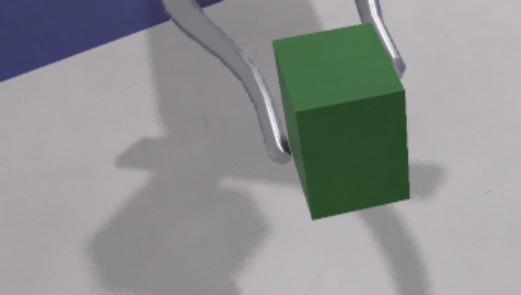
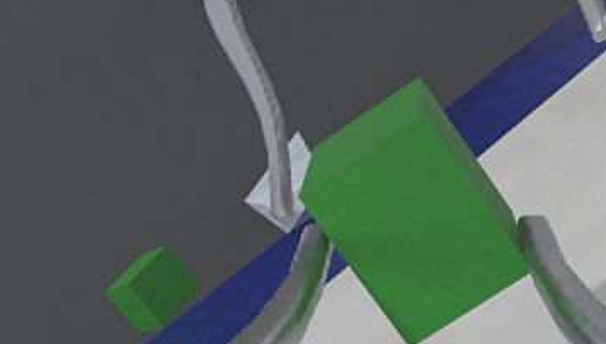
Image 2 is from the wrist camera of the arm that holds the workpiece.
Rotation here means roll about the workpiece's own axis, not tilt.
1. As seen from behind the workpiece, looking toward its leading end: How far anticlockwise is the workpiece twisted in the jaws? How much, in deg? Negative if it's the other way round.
32
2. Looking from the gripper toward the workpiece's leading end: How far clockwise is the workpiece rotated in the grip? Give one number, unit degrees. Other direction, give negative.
-32
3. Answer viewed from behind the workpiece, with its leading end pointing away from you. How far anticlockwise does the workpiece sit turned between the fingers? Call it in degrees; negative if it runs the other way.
32
